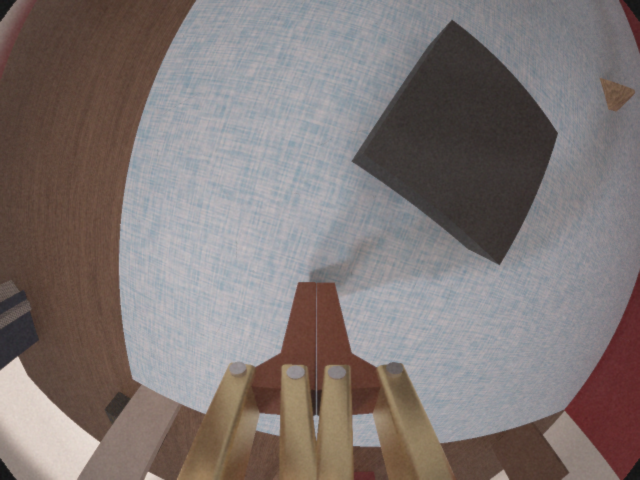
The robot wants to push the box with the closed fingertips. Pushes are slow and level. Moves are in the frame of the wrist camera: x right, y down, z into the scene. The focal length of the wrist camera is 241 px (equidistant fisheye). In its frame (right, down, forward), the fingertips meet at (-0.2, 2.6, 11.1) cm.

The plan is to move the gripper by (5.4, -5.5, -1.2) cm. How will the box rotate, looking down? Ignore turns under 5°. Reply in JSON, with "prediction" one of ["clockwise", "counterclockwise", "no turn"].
{"prediction": "no turn"}
